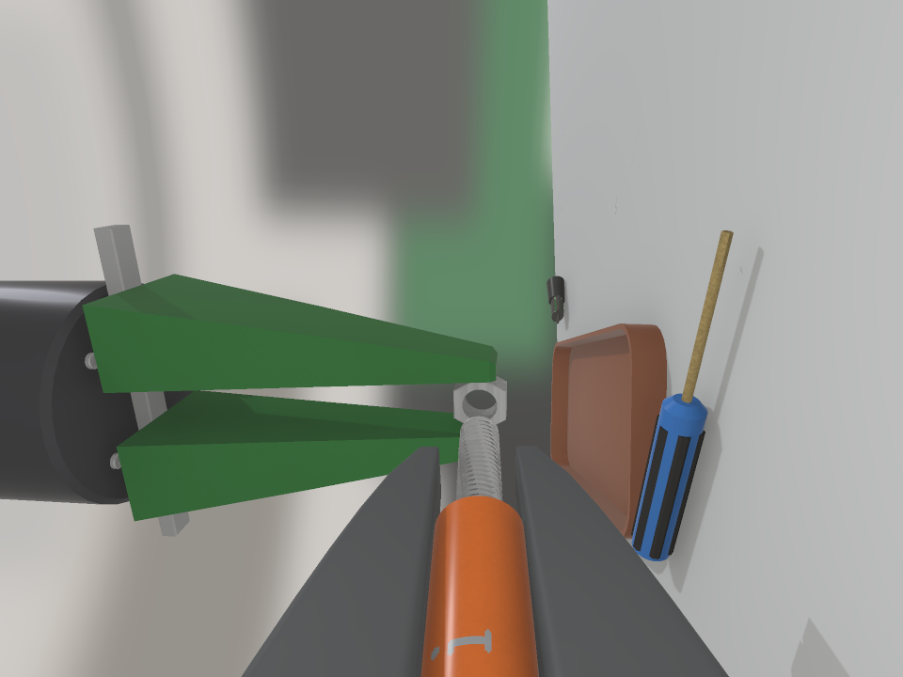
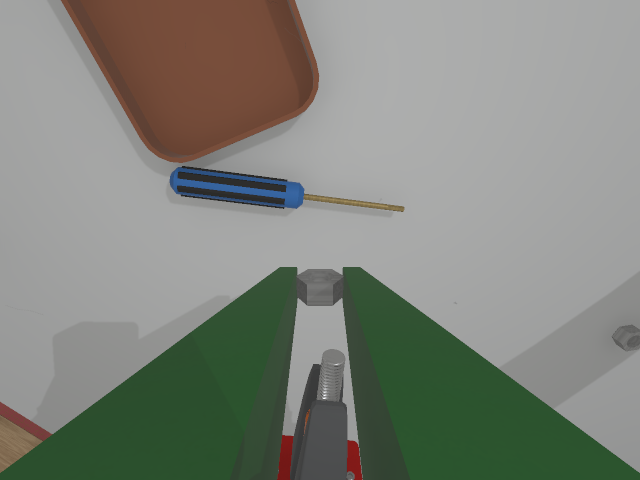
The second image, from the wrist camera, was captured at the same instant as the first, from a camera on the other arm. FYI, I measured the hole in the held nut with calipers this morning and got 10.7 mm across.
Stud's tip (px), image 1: (479, 431)
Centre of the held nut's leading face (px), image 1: (479, 405)
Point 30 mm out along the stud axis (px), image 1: (479, 376)
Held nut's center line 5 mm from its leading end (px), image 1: (480, 398)
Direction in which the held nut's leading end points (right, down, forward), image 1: [-0.12, 0.31, -0.94]
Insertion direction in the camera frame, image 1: [-0.05, 0.41, -0.91]
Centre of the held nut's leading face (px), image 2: (320, 296)
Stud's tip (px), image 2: (333, 356)
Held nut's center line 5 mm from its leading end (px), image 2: (320, 284)
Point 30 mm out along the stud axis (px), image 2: (342, 292)
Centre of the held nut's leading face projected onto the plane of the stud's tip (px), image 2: (313, 354)
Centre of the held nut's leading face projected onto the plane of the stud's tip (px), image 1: (479, 459)
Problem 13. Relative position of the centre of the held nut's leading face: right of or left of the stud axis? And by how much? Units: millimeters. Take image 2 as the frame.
8.5 mm left
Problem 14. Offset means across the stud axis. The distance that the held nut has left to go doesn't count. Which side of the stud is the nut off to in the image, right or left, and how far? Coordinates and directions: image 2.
Left, 8.5 mm
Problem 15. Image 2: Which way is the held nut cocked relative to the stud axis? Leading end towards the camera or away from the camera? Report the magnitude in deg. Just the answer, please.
4 degrees towards
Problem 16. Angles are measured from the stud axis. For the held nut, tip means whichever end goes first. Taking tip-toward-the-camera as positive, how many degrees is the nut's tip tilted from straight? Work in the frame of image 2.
4 degrees
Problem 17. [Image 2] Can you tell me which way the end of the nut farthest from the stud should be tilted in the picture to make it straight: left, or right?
Right
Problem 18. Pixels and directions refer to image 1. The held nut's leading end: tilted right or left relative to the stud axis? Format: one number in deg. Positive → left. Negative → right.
4
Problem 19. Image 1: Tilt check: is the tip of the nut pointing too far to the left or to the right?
left
